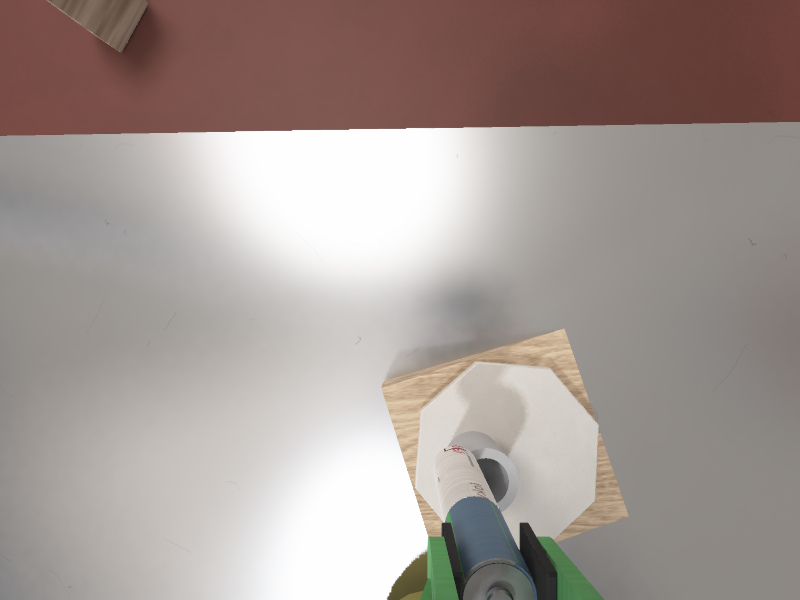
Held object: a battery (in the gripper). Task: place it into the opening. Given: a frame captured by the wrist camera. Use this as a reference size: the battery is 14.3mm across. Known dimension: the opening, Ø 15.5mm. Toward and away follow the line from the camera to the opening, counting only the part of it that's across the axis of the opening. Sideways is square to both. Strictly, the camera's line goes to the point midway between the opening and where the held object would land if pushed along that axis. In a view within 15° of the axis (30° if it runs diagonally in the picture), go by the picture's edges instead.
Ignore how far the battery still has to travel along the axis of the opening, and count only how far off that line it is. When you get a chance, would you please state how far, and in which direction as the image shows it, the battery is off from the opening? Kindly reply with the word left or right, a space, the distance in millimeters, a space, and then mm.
left 6.6 mm
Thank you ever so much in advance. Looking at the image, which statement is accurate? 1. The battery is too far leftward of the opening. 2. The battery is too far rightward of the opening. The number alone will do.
1
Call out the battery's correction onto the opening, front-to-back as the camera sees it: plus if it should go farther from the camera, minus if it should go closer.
+10.7 mm
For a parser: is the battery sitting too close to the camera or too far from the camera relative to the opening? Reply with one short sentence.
It is too close to the camera.
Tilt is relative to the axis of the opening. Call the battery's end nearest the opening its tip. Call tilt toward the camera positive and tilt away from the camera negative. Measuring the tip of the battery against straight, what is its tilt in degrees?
+2.2°
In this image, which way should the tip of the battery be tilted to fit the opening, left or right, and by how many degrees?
Left, 3.0 degrees
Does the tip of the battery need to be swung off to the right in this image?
No.
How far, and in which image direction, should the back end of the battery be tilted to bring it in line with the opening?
3.0° to the right
